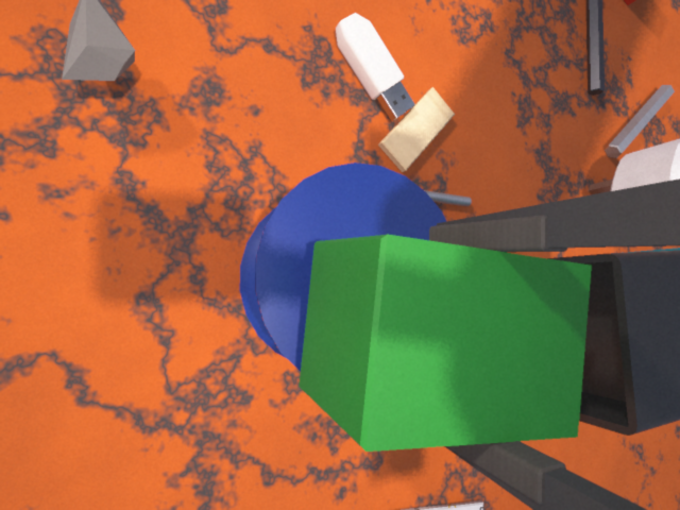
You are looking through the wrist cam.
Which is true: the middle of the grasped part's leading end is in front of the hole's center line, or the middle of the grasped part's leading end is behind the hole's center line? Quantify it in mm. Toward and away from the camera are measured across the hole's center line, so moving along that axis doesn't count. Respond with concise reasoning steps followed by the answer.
Leading end at (521, 335), hole at (550, 335)
Gap along the axis ≈ 14.7 mm
Pushed straight in, it lands at (557, 330)
Its miss has a component of 8.3 px toward the viewer
Scale that way ≈ 2.75 px/mm
Offset = 8.3 / 2.75 = 3.0 mm
So: in front, 3.0 mm
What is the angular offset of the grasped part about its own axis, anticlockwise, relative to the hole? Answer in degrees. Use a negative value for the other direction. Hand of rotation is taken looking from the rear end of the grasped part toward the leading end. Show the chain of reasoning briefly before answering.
Across its leading end, its midline runs from (515, 405) to (526, 267)
Matched to the hole, that would run from (519, 406) to (522, 267)
So it's rolled about 5° clockwise
So: -5
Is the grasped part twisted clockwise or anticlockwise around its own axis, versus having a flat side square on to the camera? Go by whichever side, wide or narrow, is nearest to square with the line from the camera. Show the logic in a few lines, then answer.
Across its leading end, its midline runs from (515, 405) to (526, 267)
Square to the camera, that would run from (522, 407) to (520, 267)
So it's rolled about 7° clockwise
So: clockwise
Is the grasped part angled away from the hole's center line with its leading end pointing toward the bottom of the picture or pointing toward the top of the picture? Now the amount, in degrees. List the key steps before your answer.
Leading end at (521, 335)
50 mm back along its center line: (363, 326)
If it were straight, that would be at (363, 358)
The difference has a component of 30.8 px toward the top of the picture
At about 4.28 px/mm, that's 30.8 / 4.28 = 7.2 mm
Its rear end leans asin(7.2 / 50) = 8° that way, so its leading end points toward the bottom of the picture
So: down, 8 degrees
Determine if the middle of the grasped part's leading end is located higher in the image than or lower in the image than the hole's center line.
higher
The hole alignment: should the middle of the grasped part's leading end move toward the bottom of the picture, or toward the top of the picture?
down
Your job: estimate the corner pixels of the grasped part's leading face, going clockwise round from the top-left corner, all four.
(480, 265), (590, 269), (577, 431), (469, 385)
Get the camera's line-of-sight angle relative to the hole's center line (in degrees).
42 degrees
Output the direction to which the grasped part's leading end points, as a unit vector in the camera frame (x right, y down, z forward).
[0.92, 0.11, 0.38]
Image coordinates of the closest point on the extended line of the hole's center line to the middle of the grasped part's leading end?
(514, 341)
